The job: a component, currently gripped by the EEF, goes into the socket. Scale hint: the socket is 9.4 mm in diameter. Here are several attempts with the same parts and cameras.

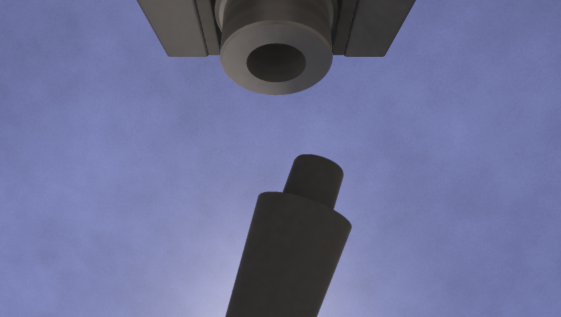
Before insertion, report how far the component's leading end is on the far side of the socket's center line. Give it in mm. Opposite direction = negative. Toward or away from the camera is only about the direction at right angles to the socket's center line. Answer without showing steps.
8.2
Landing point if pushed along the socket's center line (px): [315, 92]

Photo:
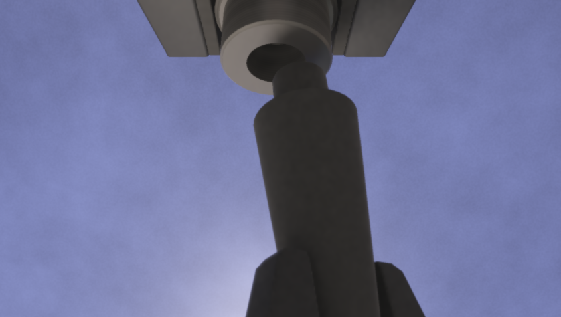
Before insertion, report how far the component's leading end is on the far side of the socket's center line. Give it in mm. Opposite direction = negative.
-0.1
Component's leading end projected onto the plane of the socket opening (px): [298, 63]

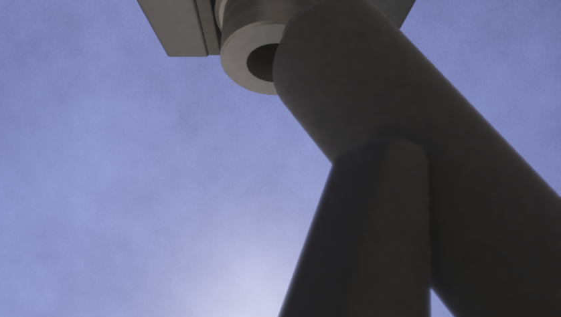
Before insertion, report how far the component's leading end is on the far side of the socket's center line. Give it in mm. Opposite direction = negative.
-9.3
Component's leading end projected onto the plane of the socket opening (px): [309, 17]

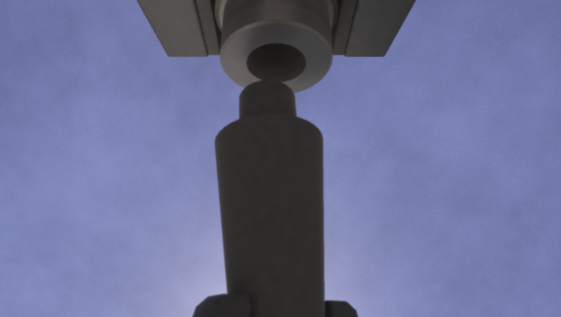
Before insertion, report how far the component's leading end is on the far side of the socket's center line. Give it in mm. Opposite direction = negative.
-0.9
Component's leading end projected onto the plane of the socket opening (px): [267, 60]

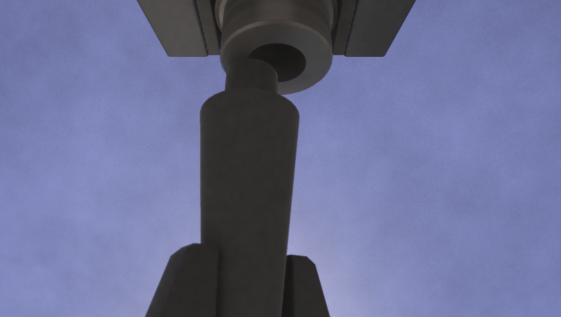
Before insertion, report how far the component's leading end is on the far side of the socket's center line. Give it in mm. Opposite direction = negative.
1.5
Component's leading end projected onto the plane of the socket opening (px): [252, 69]

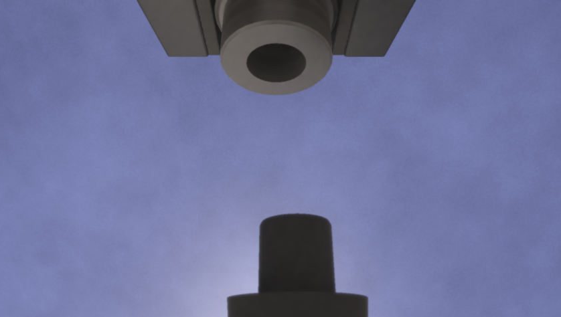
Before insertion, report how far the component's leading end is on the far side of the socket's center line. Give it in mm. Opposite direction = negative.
-4.6
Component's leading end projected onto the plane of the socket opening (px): [291, 43]

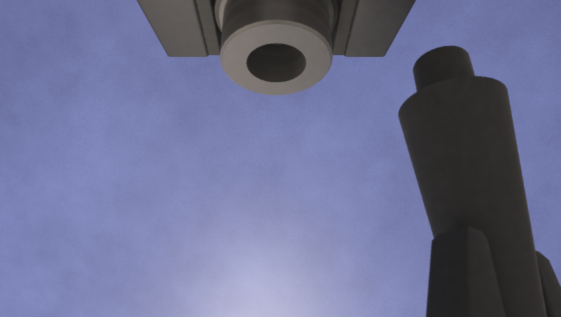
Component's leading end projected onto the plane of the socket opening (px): [439, 62]

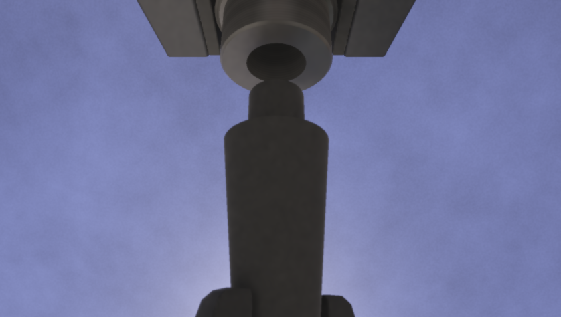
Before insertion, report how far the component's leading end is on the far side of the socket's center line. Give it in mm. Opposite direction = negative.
0.0
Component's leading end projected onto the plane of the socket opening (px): [276, 64]
